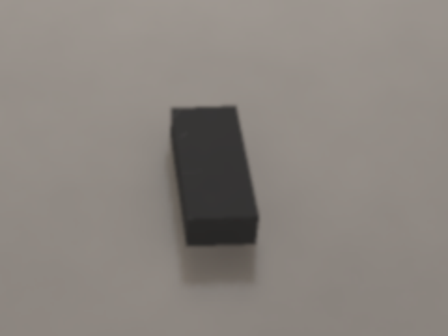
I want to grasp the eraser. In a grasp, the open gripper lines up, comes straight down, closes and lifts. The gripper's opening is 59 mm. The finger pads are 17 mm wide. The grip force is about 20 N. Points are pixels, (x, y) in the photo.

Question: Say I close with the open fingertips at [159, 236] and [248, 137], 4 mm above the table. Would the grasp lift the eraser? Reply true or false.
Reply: false
